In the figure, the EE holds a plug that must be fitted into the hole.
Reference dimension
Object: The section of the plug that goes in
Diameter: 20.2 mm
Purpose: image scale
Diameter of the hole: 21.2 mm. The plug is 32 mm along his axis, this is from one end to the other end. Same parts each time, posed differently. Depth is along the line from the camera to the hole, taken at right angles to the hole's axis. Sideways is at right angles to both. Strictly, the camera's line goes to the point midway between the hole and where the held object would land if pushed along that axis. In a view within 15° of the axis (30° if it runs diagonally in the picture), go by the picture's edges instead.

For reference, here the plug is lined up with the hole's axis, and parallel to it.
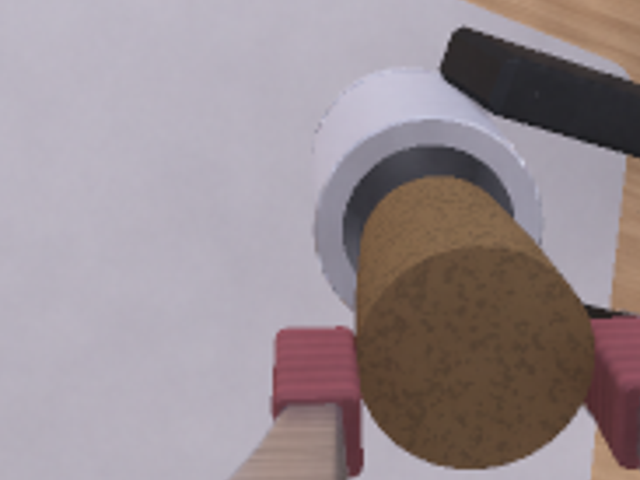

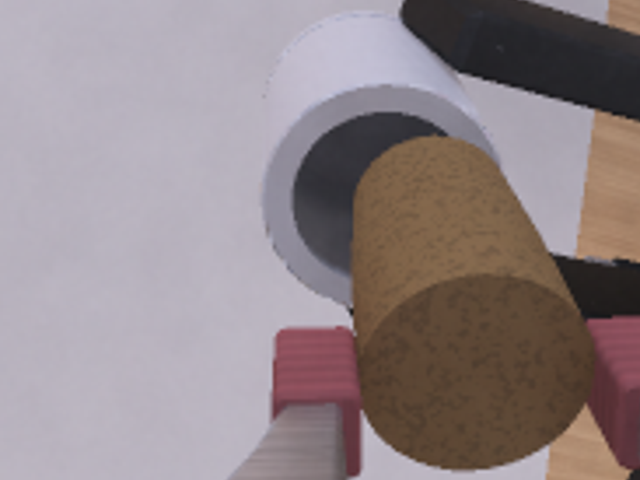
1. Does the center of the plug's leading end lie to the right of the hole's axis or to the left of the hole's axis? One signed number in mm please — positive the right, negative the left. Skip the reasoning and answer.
4.9
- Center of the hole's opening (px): [384, 200]

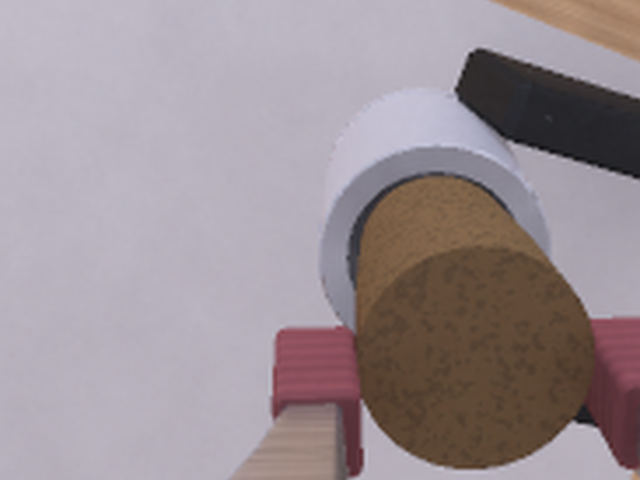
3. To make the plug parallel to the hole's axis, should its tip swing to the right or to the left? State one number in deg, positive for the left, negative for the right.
-3
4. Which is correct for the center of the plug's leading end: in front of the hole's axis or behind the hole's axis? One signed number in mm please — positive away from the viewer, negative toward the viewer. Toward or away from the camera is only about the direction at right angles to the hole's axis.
-2.5
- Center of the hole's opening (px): [435, 257]

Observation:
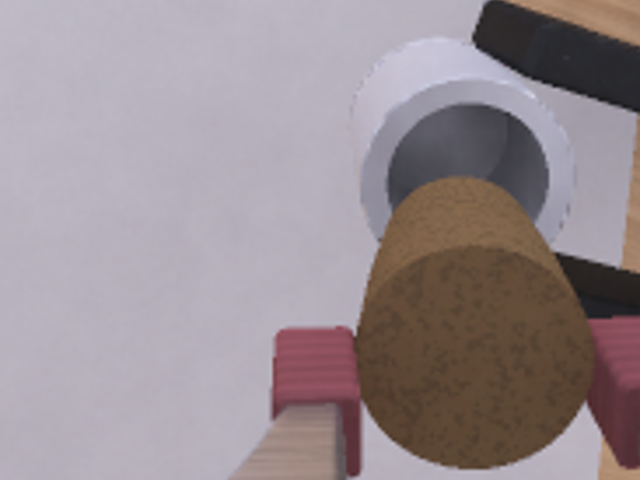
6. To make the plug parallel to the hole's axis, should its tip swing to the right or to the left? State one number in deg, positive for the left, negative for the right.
5
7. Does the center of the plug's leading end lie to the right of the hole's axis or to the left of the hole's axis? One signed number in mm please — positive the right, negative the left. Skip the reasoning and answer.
-4.5
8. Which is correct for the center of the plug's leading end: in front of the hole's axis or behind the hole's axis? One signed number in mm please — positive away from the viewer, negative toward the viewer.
1.3
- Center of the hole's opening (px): [467, 183]

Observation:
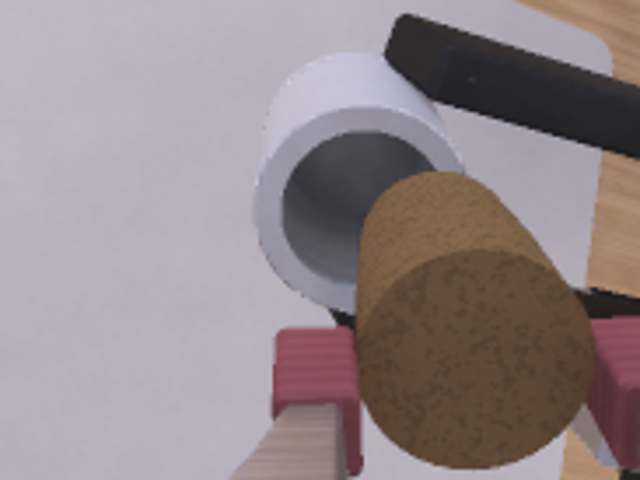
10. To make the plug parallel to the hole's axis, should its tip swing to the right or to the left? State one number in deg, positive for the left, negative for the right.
0
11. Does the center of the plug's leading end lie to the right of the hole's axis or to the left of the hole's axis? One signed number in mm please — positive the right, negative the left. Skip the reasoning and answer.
7.6
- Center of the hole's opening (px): [363, 211]

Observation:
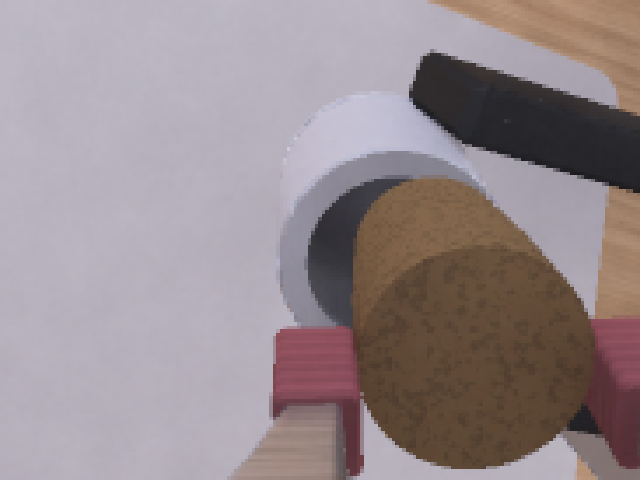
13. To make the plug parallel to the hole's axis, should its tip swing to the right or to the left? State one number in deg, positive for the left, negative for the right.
-1
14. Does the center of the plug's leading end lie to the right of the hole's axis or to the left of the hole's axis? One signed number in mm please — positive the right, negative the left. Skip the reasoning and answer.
4.4
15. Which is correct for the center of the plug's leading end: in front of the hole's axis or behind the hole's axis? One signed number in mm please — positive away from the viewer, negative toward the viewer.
-1.7
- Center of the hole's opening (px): [395, 262]

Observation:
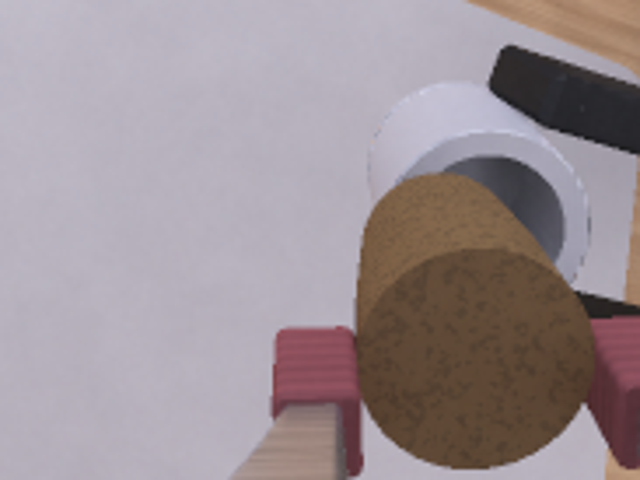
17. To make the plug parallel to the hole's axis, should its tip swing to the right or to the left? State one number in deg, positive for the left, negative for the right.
1
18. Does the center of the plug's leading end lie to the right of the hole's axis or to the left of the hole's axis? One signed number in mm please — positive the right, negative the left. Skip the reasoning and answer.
-6.2
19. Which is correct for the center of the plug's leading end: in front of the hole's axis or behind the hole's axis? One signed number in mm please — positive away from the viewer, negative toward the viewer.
-8.1
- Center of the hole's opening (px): [486, 232]

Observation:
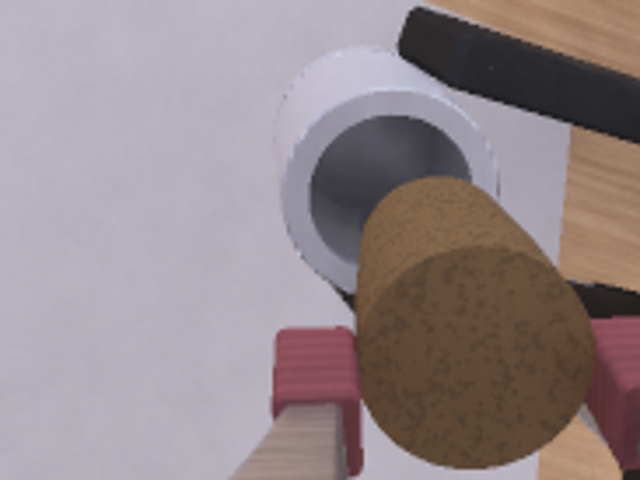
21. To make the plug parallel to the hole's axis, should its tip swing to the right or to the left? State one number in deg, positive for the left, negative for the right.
3
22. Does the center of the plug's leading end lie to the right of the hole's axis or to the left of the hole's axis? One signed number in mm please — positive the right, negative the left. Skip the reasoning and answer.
1.9
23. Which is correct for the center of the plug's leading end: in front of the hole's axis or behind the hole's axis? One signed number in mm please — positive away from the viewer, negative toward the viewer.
3.3
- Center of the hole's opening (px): [391, 196]
